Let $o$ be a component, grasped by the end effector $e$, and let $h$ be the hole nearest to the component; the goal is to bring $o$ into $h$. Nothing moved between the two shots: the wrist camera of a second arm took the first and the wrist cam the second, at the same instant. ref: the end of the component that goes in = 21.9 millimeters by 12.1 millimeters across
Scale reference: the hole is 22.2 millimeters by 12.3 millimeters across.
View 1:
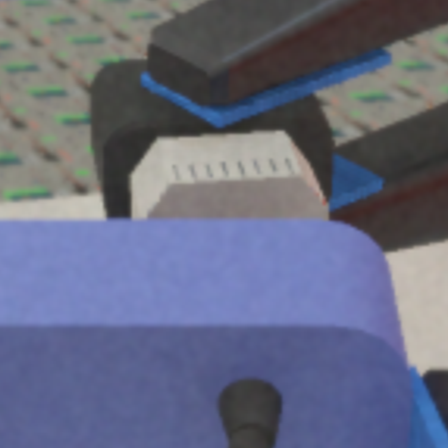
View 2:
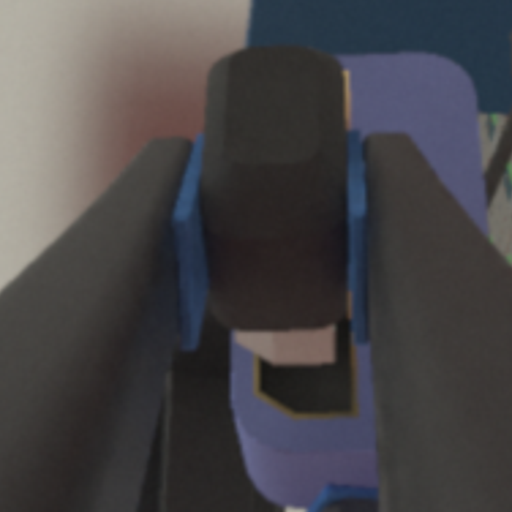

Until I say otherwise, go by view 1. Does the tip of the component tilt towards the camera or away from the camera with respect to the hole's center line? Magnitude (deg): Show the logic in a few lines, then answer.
Tip at (235, 223)
20 mm back along its center line: (209, 145)
If it were straight, that would be at (230, 141)
The difference has a component of 2.5 px away from the camera
At about 6.91 px/mm, that's 2.5 / 6.91 = 0.4 mm
Its back end leans asin(0.4 / 20) = 1° that way, so its tip points towards the camera
Answer: towards, 1 degree
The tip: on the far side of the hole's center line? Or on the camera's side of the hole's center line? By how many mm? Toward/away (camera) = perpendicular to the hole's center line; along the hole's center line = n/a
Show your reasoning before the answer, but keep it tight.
View 1: tip at (235, 223), hole at (242, 292)
View 2: tip at (285, 290), hole at (305, 335)
Let g be the gap along the axis, d the offset away from view 1's camera, and s the offset to the right in view 1
s ≈ -0.4 mm
In view 1 it looks 8.1 mm out along the axis: 0.56 g - 0.83 d = 8.1
In view 2 it looks -1.7 mm across the axis (right is positive): 0.98 d - 0.18 s = -1.7
Solving: g = 11.8 mm, d = -1.8 mm
Answer: camera's side, 1.8 mm
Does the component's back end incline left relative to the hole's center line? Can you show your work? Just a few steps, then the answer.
Tip at (235, 223)
20 mm back along its center line: (209, 145)
If it were straight, that would be at (230, 141)
The difference has a component of 21.7 px left
At about 7.94 px/mm, that's 21.7 / 7.94 = 2.7 mm
Its back end leans asin(2.7 / 20) = 8° that way, so its tip points right
Answer: yes
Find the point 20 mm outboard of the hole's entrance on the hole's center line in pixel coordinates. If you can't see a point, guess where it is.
(237, 201)
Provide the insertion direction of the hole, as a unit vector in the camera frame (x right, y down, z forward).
[0.00, 0.53, -0.85]
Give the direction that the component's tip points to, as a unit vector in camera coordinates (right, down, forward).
[0.13, 0.50, -0.86]
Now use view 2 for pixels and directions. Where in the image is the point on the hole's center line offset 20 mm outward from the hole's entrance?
(295, 262)
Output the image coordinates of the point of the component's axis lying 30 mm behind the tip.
(274, 135)
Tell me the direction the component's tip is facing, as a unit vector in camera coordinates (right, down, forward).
[0.01, 0.72, 0.69]
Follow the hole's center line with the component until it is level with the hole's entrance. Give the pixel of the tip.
(291, 332)
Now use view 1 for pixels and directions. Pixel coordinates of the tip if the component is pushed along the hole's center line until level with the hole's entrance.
(238, 279)
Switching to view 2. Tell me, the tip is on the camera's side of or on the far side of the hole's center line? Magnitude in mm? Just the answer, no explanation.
far side, 0.7 mm
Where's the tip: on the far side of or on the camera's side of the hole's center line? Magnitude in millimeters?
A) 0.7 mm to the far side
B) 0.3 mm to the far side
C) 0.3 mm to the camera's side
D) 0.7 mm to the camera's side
A
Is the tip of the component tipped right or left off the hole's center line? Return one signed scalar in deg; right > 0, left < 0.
-3
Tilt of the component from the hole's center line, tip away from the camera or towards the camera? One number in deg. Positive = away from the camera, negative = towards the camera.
-8
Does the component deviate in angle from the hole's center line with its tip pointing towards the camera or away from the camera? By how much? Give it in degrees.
towards, 8 degrees
